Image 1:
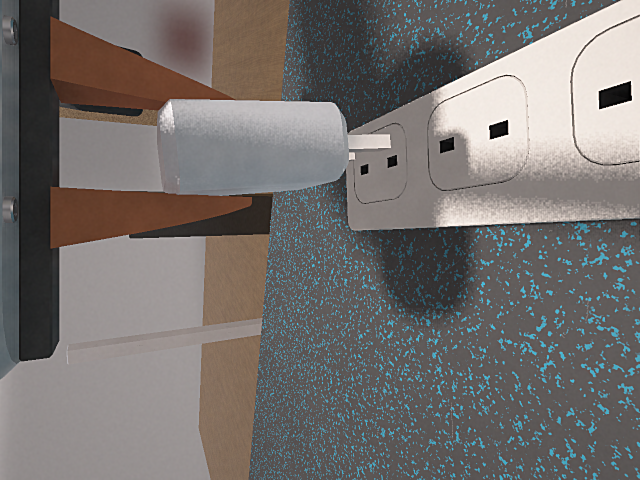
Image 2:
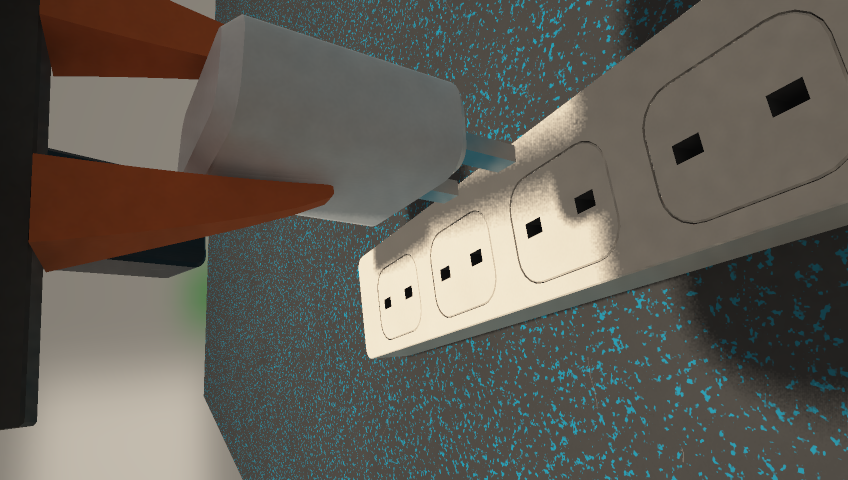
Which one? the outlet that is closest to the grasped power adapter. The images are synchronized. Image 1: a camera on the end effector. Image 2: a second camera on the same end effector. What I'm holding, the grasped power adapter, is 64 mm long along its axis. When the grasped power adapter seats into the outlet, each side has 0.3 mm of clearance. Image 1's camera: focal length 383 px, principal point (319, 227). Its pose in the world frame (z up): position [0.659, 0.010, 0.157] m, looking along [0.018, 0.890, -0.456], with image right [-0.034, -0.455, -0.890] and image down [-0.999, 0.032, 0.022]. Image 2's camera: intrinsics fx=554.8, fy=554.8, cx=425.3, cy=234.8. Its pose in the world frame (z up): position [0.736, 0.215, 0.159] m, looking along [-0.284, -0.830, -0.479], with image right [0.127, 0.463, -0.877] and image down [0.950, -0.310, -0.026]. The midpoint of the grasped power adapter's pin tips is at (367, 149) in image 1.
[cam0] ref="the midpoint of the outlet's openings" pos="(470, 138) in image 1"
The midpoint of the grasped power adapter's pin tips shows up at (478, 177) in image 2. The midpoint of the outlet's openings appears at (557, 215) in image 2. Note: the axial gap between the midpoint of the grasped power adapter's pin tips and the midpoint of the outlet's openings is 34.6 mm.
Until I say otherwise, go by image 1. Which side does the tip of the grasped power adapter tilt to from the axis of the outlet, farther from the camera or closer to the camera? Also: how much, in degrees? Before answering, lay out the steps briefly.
If it were straight, the grasped power adapter would be seen about 56° from end-on
It's seen about 59° from end-on
Its back end leans 59 - 56 = 3° farther from the camera, so its tip points closer to the camera
Final answer: Closer, 3°
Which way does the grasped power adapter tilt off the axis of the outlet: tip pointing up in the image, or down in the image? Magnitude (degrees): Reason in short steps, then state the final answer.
Tip at (367, 149)
50 mm back along its center line: (213, 155)
If it were straight, that would be at (214, 136)
The difference has a component of 18.9 px down in the image
At about 3.69 px/mm, that's 18.9 / 3.69 = 5.1 mm
Its back end leans asin(5.1 / 50) = 6° that way, so its tip points up in the image
Final answer: Up, 6°
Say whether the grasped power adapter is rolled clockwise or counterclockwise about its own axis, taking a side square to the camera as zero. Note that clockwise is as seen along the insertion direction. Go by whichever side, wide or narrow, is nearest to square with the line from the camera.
Counterclockwise
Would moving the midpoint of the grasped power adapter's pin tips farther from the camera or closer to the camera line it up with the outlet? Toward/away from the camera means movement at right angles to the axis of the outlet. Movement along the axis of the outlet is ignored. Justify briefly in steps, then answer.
Image 1: tip at (367, 149), outlet at (470, 138)
Image 2: tip at (478, 177), outlet at (557, 215)
Let g be the gap along the axis, d the offset away from image 1's camera, and s the offset downward in image 1
s ≈ 7.1 mm
In image 1 it looks 31.0 mm out along the axis: 0.67 g + 0.74 d - 0.03 s = 31.0
In image 2 it looks 19.2 mm out along the axis: 0.74 g - 0.67 d + 0.06 s = 19.2
Solving: g = 34.9 mm, d = 10.6 mm
Final answer: Closer
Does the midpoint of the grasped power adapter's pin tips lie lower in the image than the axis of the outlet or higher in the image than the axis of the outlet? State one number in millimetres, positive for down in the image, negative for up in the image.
7.1
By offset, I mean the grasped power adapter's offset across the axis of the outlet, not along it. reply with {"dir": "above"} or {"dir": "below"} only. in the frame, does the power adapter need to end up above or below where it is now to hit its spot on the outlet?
{"dir": "above"}
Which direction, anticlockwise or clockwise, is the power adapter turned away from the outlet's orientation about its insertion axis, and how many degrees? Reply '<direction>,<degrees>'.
clockwise,2
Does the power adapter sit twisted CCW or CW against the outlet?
It sits twisted 2° CW.
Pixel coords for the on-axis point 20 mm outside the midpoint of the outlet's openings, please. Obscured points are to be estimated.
(426, 132)
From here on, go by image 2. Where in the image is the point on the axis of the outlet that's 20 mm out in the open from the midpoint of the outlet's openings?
(501, 212)
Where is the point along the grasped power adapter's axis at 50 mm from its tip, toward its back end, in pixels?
(271, 130)
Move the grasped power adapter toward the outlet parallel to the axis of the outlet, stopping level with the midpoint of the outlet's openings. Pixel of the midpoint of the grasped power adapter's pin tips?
(584, 187)
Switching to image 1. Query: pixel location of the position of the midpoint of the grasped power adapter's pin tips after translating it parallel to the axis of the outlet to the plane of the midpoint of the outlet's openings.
(444, 156)
